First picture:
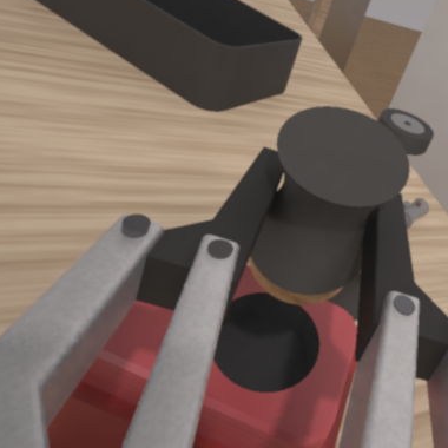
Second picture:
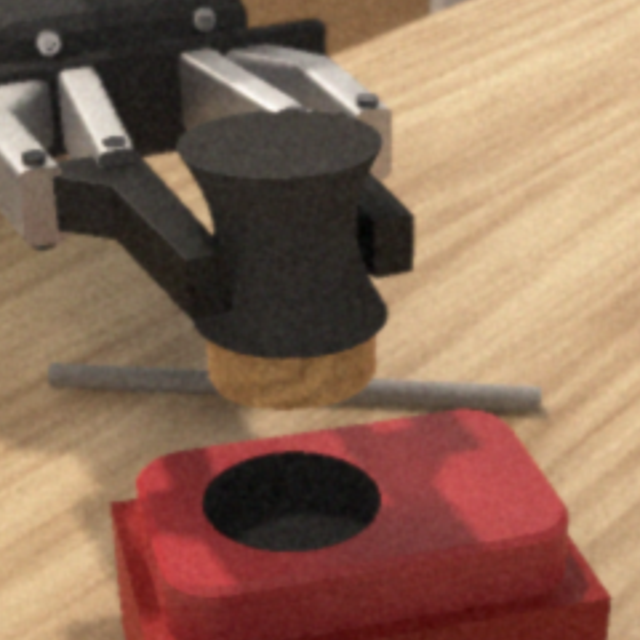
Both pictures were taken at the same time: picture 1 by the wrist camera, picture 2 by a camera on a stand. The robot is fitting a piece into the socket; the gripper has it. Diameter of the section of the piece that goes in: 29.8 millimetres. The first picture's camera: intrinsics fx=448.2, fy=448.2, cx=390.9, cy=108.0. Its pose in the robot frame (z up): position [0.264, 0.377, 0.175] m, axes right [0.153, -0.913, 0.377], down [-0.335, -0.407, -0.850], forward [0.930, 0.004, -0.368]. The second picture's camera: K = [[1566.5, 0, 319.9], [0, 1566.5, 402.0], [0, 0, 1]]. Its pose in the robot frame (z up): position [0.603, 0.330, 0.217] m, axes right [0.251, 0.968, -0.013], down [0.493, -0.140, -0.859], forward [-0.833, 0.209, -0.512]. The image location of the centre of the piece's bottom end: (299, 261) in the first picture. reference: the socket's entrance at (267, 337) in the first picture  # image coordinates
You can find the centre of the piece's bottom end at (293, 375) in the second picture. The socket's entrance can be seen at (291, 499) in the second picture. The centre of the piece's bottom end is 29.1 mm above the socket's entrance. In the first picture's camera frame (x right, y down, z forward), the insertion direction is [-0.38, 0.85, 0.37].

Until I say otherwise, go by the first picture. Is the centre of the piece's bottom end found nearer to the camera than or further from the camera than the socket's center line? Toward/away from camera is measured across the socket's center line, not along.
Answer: Further
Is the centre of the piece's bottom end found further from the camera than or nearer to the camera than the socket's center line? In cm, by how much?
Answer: Further, 0.37 cm
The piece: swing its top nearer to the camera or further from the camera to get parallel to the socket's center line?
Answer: Further
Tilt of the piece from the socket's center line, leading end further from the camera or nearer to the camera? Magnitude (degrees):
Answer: Further, 5°
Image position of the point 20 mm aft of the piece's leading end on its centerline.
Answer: (319, 213)
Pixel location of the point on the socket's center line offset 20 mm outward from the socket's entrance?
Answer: (285, 292)
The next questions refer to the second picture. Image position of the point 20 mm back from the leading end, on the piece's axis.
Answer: (286, 269)
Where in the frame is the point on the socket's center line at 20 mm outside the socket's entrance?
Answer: (289, 408)
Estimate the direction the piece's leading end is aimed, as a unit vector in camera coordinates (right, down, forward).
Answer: [0.05, 0.90, 0.43]
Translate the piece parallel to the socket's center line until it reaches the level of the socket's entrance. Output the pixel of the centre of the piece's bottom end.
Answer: (296, 510)
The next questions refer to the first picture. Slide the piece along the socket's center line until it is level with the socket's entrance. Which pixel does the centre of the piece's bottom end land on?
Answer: (271, 327)
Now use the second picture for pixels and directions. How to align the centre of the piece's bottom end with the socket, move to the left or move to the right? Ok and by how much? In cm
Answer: Left, 0.09 cm
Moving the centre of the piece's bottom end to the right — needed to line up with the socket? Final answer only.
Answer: No
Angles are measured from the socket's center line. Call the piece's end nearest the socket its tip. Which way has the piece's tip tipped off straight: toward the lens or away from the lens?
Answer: Toward the lens, by 5°.
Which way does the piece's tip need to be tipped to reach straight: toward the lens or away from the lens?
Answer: Away from the lens, by 5°.
